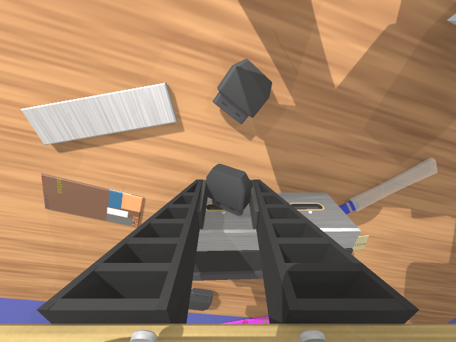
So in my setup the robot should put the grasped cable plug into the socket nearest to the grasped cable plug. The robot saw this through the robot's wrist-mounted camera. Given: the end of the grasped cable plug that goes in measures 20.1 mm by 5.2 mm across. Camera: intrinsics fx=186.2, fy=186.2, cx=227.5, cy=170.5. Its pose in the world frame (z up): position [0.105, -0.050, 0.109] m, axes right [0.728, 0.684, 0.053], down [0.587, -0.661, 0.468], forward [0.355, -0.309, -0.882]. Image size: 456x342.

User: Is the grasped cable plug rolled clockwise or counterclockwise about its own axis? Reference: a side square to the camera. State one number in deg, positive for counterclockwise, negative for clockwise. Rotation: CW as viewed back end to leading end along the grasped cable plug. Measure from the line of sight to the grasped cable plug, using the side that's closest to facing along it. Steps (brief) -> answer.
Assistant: Across its leading end, its midline runs from (213, 201) to (242, 214)
Square to the camera, that would run from (210, 206) to (244, 208)
So it's rolled about 29° clockwise
Answer: -29
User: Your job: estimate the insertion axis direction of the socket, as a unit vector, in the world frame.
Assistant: [0.66, -0.75, 0.00]
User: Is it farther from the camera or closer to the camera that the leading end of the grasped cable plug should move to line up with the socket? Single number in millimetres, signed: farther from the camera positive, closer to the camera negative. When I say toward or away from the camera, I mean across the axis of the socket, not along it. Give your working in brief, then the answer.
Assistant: Leading end at (227, 207), socket at (222, 207)
Gap along the axis ≈ 3.1 mm
Pushed straight in, it lands at (227, 211)
Its miss has a component of 4.6 px closer to the camera
Scale that way ≈ 1.08 px/mm
Offset = 4.6 / 1.08 = 4.3 mm
Answer: 4.3
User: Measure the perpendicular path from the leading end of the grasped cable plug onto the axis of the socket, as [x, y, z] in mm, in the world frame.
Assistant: [-1.8, -1.5, -4.4]
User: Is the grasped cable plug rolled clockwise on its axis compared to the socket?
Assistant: yes
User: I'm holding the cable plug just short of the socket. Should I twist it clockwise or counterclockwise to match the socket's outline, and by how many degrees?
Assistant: Counterclockwise, 33 degrees.
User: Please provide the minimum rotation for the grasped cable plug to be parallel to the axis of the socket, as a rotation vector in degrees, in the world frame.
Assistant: [-3, -2, 0]
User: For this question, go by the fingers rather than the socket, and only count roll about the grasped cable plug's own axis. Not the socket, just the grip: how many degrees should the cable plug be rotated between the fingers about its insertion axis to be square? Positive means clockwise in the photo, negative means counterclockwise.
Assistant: -30°
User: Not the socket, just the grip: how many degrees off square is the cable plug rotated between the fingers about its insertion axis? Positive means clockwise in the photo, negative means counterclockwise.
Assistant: 30°
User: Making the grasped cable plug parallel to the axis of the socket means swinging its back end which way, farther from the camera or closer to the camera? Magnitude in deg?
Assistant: 4° farther
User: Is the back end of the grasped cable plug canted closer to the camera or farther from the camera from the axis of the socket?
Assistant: closer
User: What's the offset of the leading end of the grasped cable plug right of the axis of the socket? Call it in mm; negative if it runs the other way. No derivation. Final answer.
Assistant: 2.6
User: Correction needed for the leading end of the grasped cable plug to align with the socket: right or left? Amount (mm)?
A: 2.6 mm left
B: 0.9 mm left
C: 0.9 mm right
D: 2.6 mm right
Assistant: A
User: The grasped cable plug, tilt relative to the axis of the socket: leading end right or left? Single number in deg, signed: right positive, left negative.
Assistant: 0
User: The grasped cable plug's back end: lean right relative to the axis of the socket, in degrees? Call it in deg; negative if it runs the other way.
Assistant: 0
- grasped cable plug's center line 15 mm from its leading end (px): (228, 186)
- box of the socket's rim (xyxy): [206, 204, 239, 209]
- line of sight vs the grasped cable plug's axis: 48°
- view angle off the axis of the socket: 51°
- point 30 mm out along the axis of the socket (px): (224, 162)
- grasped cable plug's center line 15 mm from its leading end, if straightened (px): (228, 185)
